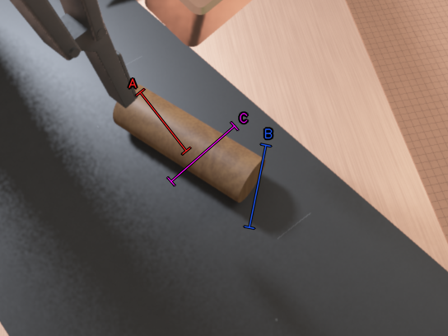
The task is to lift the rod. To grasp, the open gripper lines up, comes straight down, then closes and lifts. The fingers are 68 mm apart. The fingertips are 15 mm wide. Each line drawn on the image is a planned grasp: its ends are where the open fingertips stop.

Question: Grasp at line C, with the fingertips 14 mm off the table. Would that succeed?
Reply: Yes.
